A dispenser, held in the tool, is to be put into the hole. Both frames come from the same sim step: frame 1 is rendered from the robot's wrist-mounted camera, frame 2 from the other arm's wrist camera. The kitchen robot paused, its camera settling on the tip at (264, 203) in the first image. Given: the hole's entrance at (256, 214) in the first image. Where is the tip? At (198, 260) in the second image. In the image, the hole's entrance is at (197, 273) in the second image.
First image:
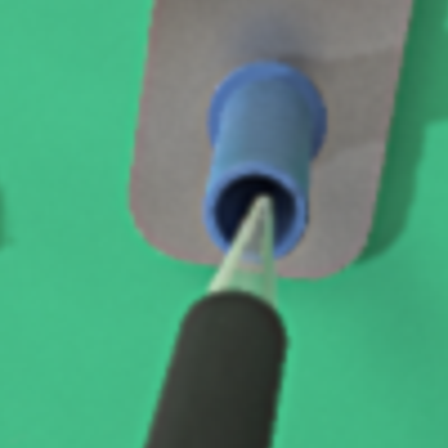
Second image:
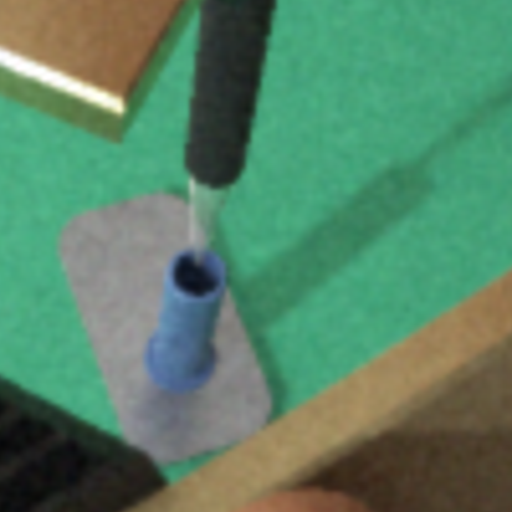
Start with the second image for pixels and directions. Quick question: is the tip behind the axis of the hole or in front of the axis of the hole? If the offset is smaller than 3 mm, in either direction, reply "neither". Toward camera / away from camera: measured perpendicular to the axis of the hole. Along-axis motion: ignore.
neither
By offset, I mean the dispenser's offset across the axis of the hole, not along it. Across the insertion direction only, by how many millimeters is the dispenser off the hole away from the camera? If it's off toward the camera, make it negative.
+2.1 mm
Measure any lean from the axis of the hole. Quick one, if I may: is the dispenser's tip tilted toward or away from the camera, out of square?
Away
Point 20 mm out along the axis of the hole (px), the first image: (249, 269)
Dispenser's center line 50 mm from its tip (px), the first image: (225, 376)
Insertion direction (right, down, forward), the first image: [-0.01, -0.40, 0.92]
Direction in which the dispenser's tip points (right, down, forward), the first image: [0.03, -0.42, 0.91]
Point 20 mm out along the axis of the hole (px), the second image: (207, 226)
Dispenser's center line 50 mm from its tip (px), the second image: (218, 136)
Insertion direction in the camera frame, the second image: [0.07, 0.46, 0.88]
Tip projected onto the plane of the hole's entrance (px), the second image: (197, 264)
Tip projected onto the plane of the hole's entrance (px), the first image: (264, 198)
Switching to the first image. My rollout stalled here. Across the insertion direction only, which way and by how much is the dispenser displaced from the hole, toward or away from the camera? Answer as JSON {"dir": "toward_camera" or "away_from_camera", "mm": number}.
{"dir": "toward_camera", "mm": 2.0}
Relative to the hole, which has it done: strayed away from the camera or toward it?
toward
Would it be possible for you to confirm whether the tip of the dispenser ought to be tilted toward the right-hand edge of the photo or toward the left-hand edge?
It ought to be tilted toward the left-hand edge.
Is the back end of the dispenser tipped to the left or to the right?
left
